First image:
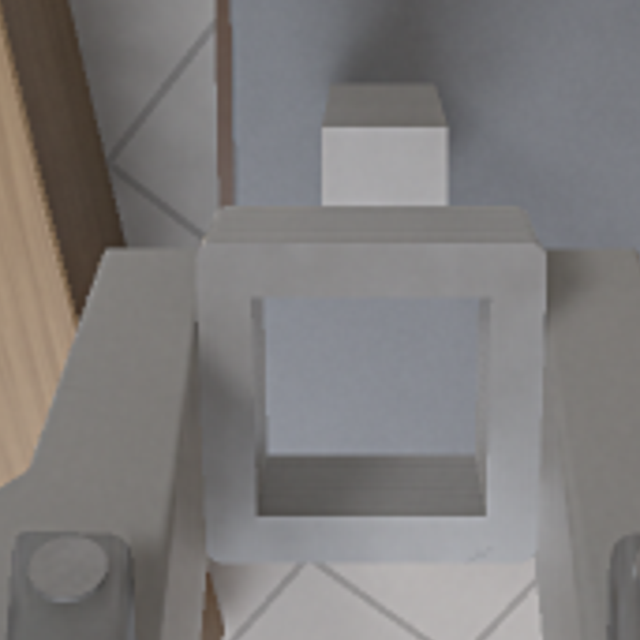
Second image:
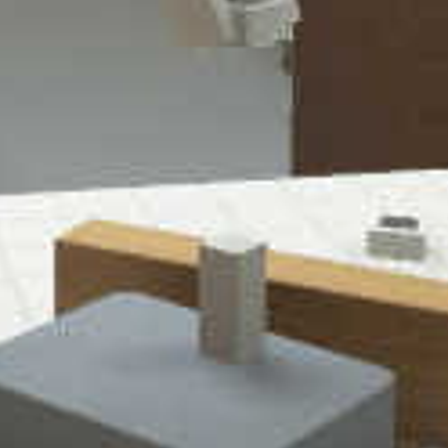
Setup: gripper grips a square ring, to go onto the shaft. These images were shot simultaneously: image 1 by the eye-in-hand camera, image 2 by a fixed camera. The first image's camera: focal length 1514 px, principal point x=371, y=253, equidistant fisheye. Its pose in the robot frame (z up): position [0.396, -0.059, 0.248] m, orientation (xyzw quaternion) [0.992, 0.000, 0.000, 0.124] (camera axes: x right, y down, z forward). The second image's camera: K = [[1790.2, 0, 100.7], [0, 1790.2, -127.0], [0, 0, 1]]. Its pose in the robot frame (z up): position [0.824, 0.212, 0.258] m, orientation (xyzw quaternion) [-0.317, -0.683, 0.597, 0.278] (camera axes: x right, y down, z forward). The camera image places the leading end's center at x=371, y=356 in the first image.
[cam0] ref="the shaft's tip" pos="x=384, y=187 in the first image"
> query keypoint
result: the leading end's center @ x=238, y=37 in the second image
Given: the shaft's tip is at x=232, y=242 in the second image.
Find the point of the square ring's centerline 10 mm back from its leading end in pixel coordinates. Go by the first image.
x=371, y=400
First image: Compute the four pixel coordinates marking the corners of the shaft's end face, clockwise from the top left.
x=321, y=126, x=447, y=126, x=446, y=248, x=322, y=248
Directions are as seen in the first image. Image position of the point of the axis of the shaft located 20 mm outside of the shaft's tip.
x=386, y=226
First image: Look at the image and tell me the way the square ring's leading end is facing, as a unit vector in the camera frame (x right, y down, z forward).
[0.00, -0.25, 0.97]
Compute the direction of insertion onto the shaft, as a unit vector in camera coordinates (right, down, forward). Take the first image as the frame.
[0.00, -0.25, 0.97]
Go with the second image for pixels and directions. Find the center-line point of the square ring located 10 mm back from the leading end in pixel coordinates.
x=238, y=5
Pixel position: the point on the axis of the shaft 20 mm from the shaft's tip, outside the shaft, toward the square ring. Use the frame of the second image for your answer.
x=233, y=178
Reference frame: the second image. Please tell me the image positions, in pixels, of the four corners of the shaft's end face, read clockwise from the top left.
x=199, y=243, x=227, y=231, x=266, y=241, x=238, y=254
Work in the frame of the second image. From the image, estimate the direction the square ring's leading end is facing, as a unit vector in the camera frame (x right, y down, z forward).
[0.00, 0.99, 0.13]
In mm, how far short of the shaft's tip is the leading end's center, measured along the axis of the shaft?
63.3 mm
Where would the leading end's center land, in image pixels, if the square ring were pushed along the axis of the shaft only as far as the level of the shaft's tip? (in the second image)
x=235, y=241
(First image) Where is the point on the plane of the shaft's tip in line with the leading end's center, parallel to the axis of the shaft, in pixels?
x=371, y=187
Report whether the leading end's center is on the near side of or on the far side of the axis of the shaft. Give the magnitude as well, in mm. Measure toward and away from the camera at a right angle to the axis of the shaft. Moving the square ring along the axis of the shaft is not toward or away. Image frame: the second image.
Far side, 1.3 mm
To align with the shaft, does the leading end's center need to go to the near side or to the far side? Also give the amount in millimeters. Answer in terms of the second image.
Near side, 1.3 mm
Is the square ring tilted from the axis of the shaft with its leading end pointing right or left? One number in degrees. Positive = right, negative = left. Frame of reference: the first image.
0
